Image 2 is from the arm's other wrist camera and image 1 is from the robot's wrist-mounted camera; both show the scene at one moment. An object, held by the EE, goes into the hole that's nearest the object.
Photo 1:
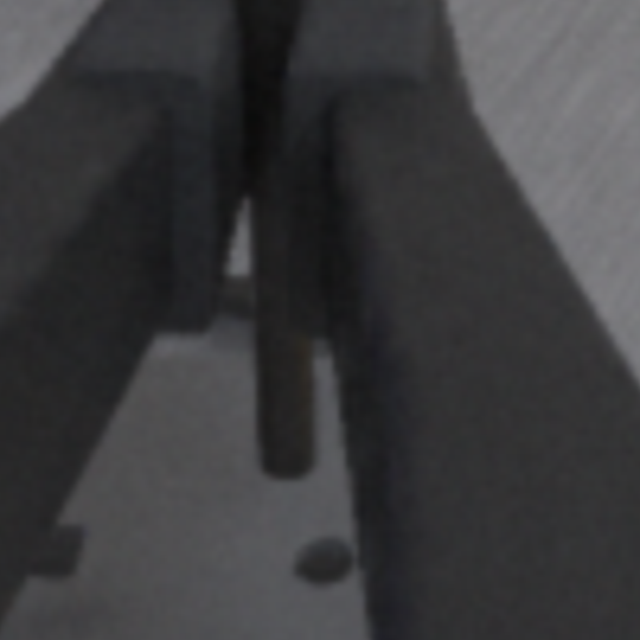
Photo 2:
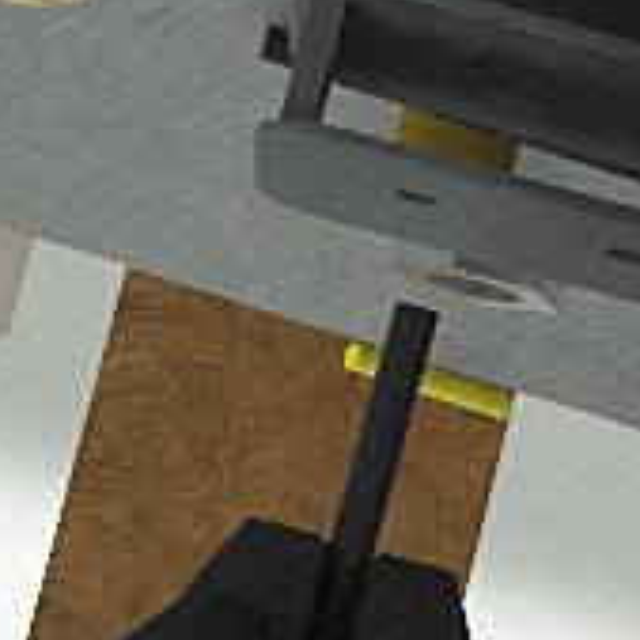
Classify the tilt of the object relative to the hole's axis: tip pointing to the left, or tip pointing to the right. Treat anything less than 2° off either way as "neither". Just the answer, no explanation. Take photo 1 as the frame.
neither
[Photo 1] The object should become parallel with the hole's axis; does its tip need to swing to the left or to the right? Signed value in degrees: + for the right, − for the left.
+1
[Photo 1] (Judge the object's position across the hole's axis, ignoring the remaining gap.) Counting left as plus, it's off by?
2.1 mm
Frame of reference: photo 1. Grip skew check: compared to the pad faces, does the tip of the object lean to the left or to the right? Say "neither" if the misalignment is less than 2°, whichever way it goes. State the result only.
neither
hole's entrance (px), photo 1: (323, 559)
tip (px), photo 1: (288, 460)
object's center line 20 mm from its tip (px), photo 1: (279, 239)
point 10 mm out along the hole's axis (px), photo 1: (317, 459)
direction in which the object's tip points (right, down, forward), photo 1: [0.01, 0.88, 0.47]
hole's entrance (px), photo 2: (421, 200)
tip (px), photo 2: (417, 308)
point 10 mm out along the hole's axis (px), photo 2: (395, 302)
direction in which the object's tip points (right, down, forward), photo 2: [0.26, -0.96, 0.06]
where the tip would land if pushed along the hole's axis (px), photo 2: (443, 205)
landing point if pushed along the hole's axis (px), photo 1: (294, 560)
